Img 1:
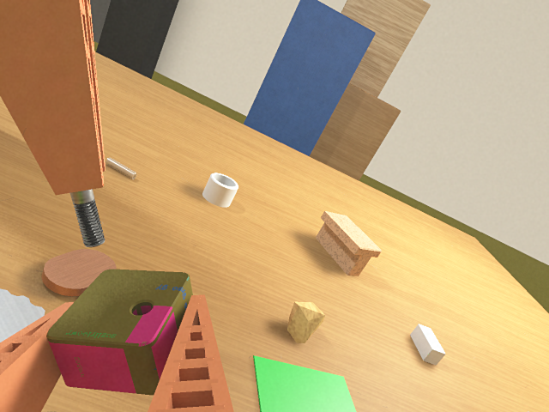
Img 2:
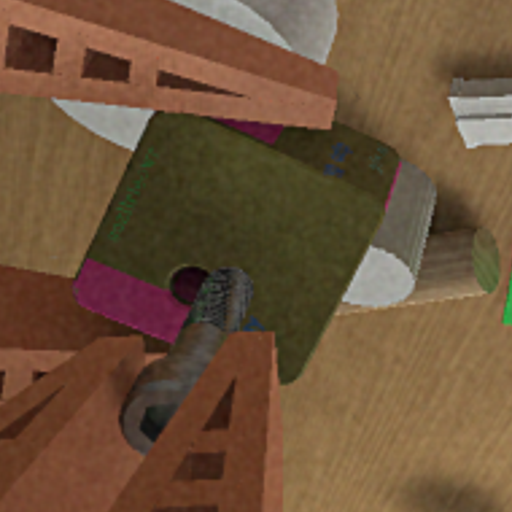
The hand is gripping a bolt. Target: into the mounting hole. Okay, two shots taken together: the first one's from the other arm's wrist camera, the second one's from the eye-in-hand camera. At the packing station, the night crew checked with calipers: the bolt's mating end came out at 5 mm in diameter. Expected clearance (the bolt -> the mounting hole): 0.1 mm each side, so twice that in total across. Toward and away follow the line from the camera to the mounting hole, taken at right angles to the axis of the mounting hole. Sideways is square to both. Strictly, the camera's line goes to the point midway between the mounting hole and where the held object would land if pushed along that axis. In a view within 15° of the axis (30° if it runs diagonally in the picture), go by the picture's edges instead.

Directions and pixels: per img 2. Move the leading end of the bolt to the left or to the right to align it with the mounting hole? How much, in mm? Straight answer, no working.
3 mm left

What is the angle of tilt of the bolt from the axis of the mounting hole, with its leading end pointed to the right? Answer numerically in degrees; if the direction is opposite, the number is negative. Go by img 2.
-2

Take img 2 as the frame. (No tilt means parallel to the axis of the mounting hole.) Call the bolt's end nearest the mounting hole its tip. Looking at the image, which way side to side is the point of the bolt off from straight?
Left

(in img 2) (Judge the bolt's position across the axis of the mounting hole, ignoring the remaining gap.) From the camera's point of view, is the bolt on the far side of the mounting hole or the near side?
The near side

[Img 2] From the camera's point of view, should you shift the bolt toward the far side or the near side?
The far side
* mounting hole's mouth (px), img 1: (142, 307)
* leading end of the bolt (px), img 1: (94, 242)
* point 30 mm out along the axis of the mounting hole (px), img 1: (115, 199)
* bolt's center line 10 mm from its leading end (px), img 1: (85, 206)
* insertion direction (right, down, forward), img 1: [0.05, 0.90, 0.43]
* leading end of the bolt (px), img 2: (229, 287)
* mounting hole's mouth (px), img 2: (191, 288)
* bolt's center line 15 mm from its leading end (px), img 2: (193, 365)
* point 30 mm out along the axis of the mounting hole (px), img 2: (98, 438)
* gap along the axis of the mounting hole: 16 mm
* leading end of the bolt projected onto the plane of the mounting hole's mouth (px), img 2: (264, 222)
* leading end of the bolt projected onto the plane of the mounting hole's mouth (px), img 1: (109, 294)

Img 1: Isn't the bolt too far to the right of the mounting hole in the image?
No
